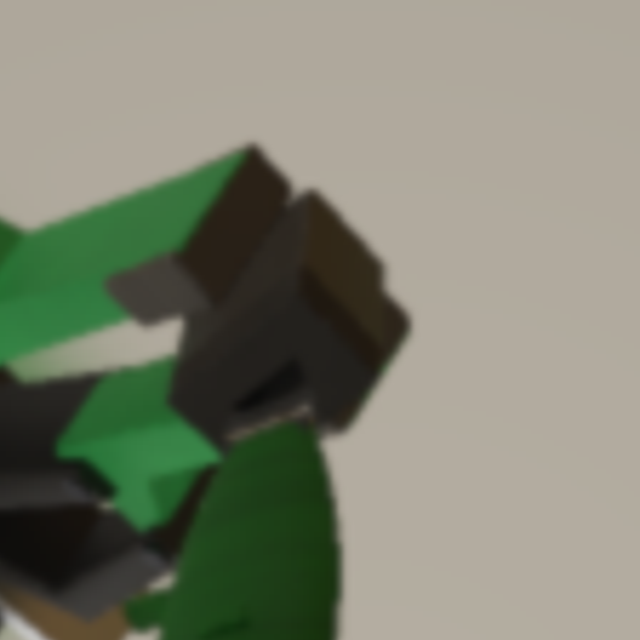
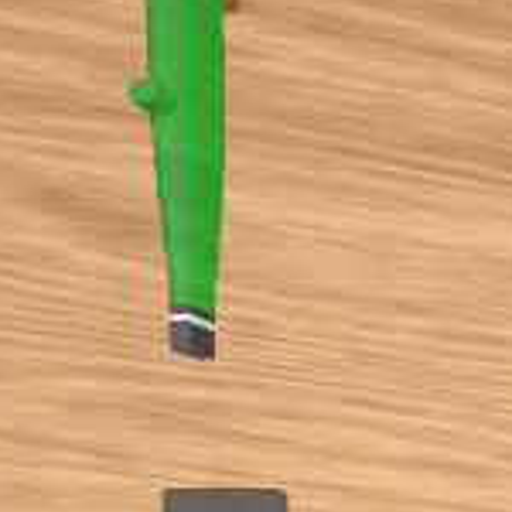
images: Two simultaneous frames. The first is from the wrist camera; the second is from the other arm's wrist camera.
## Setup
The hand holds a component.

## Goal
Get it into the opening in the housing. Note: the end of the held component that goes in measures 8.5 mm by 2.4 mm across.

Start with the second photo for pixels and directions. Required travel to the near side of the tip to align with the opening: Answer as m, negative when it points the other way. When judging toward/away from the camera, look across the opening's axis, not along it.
0.0065
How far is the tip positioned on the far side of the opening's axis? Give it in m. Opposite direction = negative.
0.0065
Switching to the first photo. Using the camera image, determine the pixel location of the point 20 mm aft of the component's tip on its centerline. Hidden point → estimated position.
(258, 537)
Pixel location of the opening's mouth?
(271, 391)
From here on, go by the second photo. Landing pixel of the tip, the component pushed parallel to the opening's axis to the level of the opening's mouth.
(198, 491)
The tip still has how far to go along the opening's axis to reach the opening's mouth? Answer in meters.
0.0159 m
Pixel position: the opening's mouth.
(228, 489)
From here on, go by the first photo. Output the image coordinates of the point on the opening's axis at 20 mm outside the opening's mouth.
(256, 502)
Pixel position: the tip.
(274, 412)
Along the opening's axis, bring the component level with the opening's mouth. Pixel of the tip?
(286, 328)
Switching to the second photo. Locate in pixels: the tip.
(194, 356)
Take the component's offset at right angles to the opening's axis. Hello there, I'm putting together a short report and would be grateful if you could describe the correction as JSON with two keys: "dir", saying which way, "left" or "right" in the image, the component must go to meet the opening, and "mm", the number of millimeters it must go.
{"dir": "right", "mm": 3.6}
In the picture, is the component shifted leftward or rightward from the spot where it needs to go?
It's shifted leftward.
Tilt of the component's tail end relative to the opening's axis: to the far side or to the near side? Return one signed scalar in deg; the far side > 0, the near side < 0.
0.0
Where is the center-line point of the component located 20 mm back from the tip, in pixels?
(190, 178)
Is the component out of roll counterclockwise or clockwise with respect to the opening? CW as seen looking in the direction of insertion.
clockwise
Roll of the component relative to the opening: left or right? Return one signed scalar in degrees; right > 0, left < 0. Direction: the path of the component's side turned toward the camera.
-17.3
